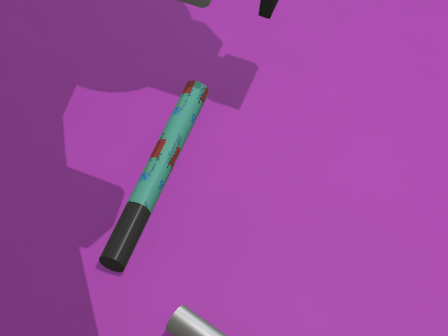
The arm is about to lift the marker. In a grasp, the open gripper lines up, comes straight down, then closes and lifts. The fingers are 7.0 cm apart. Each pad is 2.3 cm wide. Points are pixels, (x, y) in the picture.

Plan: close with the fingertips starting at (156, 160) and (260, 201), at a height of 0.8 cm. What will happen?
A finger hits the marker on the way in.
